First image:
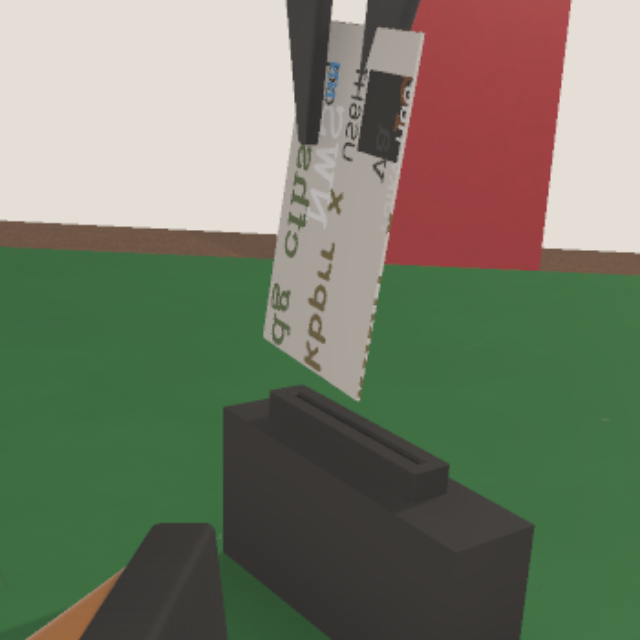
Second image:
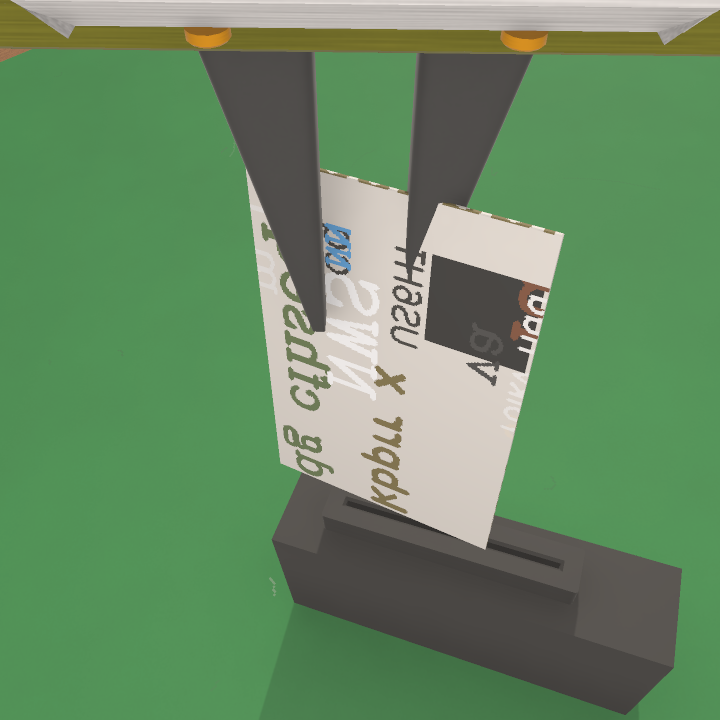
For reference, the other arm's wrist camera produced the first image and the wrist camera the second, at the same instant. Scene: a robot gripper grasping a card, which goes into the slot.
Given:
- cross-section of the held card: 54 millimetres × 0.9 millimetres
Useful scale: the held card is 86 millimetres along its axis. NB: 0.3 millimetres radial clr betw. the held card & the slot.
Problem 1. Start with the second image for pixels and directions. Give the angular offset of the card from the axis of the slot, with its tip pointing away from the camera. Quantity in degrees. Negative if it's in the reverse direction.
-7

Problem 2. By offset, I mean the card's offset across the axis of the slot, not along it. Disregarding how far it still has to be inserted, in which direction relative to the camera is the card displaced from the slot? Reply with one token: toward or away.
away

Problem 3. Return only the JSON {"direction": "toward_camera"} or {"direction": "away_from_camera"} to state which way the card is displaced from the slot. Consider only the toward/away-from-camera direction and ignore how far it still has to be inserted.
{"direction": "away_from_camera"}

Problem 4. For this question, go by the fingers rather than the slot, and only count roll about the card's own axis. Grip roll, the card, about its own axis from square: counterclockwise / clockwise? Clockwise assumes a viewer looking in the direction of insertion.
clockwise

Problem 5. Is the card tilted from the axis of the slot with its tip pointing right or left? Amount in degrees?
left, 3°

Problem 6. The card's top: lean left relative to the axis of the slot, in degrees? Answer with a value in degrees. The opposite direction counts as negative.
-3

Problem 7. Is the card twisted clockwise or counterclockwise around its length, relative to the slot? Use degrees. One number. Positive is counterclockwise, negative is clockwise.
-7

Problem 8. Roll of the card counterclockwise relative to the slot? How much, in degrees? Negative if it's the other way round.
-7
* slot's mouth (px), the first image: (353, 425)
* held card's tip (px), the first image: (307, 367)
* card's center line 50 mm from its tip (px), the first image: (338, 176)
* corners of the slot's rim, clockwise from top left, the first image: (295, 394), (299, 393), (420, 460), (415, 461)
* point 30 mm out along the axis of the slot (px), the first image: (359, 313)
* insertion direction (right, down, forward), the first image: [-0.10, 0.92, 0.38]
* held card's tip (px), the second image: (378, 503)
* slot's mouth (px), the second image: (449, 532)
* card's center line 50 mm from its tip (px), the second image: (385, 354)
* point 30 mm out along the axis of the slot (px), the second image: (455, 472)
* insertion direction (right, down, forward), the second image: [0.06, 0.62, 0.78]
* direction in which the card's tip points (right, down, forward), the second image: [-0.01, 0.71, 0.71]
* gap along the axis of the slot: 11 mm
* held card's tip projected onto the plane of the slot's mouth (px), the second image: (380, 523)
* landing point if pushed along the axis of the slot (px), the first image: (306, 406)

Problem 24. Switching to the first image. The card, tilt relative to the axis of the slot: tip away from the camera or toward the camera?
toward

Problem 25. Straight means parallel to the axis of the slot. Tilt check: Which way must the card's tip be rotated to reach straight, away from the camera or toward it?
The tip must be rotated 4° away from the camera.
